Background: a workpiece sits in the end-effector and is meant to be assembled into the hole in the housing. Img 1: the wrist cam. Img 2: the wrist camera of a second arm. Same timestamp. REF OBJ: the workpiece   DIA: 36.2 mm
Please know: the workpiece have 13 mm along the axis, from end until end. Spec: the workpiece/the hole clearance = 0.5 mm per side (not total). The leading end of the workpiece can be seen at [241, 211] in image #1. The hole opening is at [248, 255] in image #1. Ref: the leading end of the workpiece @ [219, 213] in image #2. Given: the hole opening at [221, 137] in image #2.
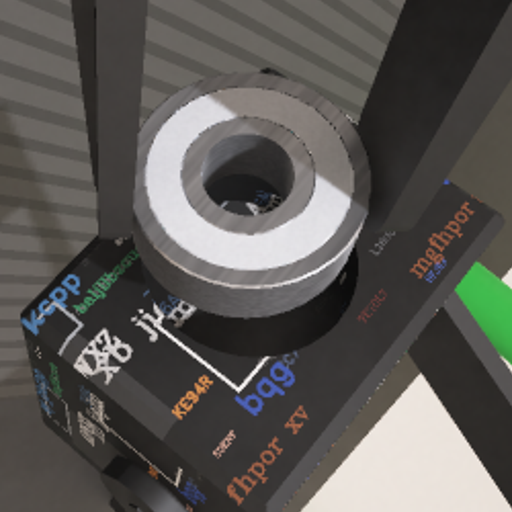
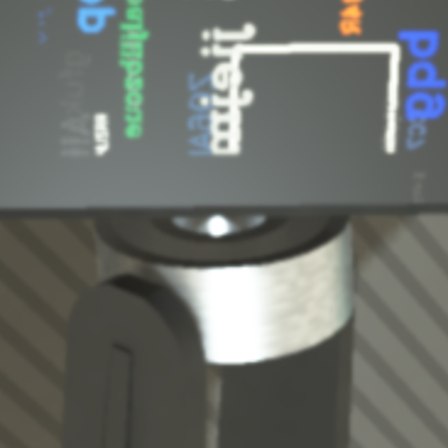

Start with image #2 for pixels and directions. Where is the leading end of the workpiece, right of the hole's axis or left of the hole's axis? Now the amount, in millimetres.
Left, 0.1 mm
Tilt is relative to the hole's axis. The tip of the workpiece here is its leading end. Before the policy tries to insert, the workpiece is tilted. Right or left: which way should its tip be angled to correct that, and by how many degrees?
Right, 5 degrees
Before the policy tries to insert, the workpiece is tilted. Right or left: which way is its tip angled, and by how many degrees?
Left, 5 degrees
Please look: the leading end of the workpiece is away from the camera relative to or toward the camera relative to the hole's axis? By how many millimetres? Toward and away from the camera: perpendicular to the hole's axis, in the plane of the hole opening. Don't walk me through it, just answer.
Away, 3.1 mm
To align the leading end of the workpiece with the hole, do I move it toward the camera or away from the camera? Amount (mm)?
Toward, 3.1 mm
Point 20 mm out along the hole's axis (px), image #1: [265, 196]
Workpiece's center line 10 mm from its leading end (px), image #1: [246, 183]
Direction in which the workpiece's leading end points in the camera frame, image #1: [0.09, 0.40, 0.91]
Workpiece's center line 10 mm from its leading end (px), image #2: [224, 278]
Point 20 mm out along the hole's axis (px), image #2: [218, 272]
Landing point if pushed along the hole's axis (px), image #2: [221, 130]
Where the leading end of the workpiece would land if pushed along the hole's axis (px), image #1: [232, 247]
